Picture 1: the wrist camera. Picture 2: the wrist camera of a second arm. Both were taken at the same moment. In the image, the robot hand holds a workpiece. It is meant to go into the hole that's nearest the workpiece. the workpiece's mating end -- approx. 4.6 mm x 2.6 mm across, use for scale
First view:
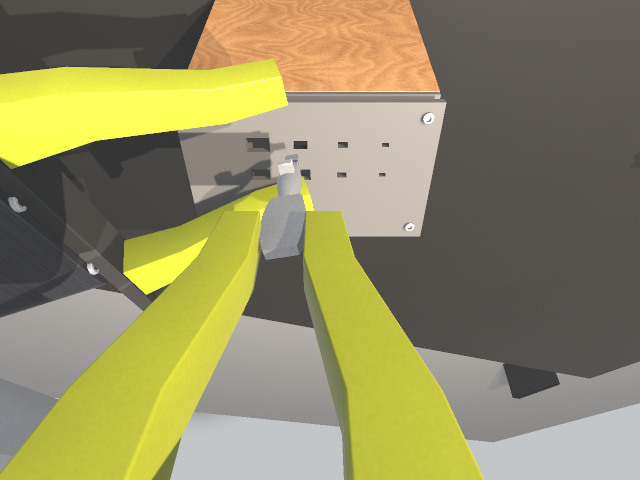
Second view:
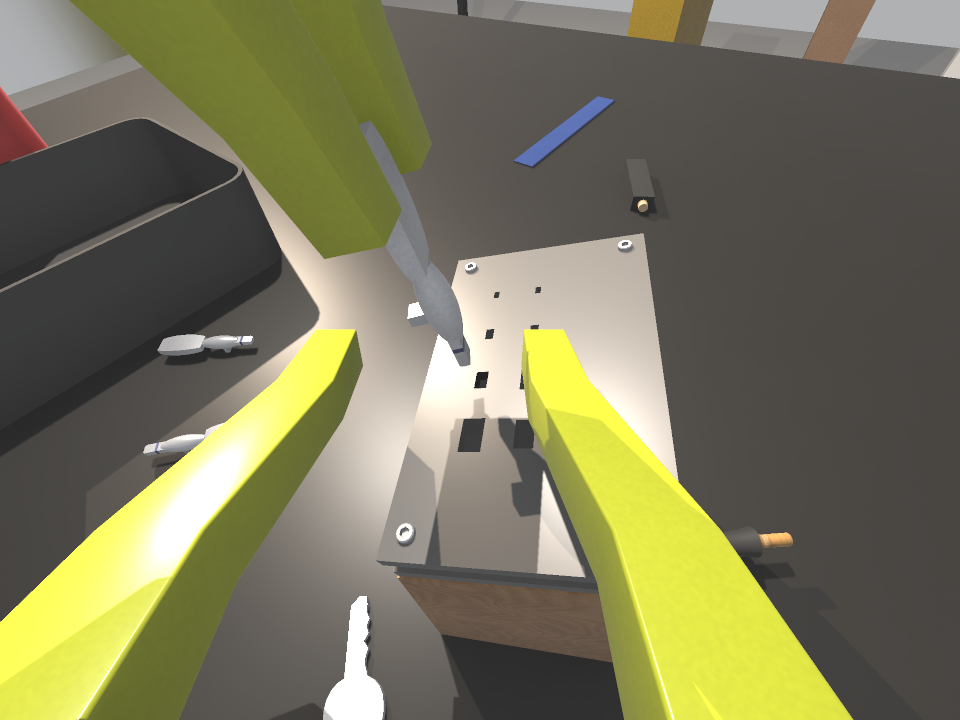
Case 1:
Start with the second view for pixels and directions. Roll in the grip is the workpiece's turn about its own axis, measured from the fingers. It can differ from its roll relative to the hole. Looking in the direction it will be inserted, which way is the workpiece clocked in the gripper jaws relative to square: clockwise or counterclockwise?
Counterclockwise
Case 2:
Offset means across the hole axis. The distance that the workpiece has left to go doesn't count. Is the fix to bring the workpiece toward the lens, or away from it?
Away from the lens, 1.9 mm.
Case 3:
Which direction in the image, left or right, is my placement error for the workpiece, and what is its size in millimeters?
Left, 1.3 mm
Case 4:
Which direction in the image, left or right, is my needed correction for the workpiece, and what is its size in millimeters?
Right, 1.3 mm
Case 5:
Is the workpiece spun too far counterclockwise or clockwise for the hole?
Counterclockwise
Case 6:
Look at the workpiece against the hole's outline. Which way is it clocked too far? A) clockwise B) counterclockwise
B
